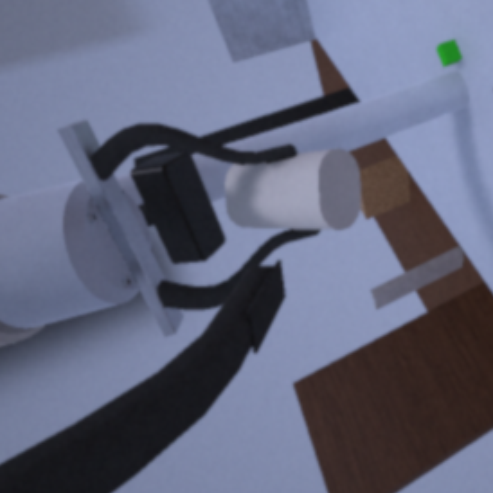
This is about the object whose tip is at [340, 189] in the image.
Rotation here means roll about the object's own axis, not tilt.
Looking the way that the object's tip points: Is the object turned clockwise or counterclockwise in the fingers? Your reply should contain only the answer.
Counterclockwise
